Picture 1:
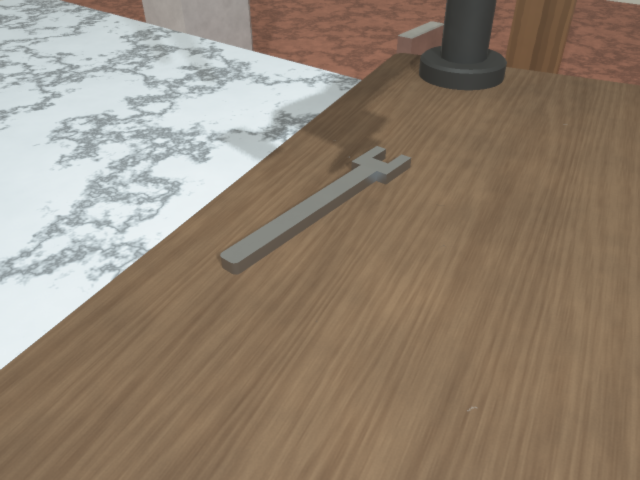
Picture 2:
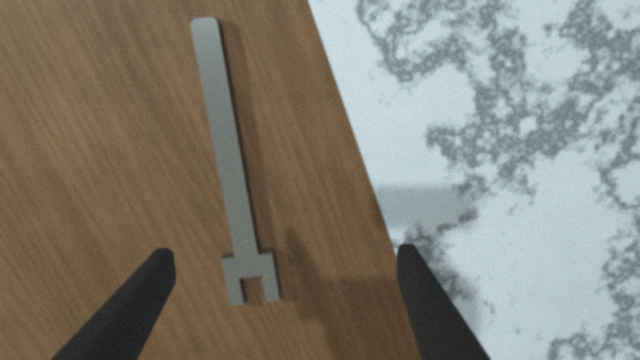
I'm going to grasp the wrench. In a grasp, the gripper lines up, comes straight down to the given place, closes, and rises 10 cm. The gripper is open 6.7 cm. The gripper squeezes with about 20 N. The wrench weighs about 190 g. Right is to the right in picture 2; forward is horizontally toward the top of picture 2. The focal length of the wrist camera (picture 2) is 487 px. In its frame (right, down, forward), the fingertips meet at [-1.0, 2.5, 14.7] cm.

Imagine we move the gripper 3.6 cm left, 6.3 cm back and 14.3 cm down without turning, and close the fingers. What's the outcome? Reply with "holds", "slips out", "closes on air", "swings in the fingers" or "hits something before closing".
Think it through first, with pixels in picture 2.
Open fingertips: [189, 248] and [297, 246]
Their height above the table: 0.5 cm
Way in: clear.
The fingers overlap it by 0.3 cm from their tips.
Width at the pads: 3.0 cm
Once gripped, the pads press on it head-on.
Weight: about 190 g
Center of mass: [234, 184], 4.3 cm horizontally from the middle of where it's gripped
The pads can hold that.
Answer: holds
